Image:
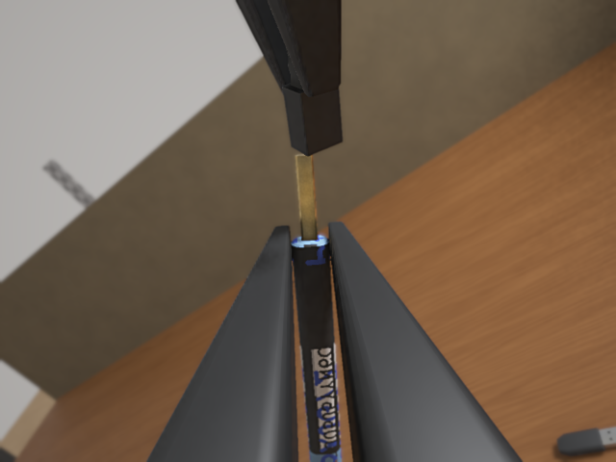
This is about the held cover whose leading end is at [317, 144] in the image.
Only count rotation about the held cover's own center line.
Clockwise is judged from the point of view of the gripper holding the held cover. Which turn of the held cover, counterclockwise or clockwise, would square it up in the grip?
clockwise
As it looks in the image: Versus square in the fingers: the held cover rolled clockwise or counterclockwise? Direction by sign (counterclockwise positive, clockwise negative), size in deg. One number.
13
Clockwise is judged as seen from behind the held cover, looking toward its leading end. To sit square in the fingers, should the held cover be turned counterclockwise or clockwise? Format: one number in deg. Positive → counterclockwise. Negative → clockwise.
-13
